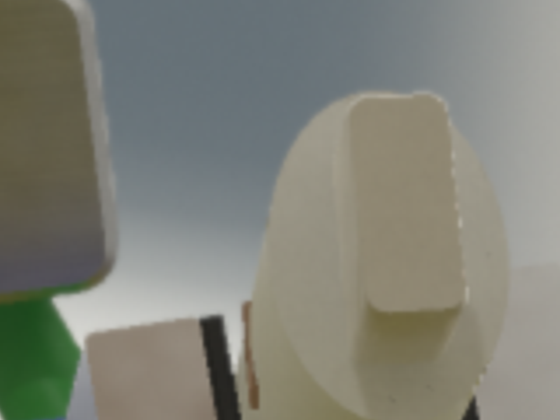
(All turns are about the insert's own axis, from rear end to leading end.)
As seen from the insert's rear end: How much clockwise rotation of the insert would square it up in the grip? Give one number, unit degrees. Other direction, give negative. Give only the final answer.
+5.1
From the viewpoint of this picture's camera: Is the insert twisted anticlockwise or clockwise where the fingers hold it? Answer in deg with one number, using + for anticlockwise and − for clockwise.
-5.1
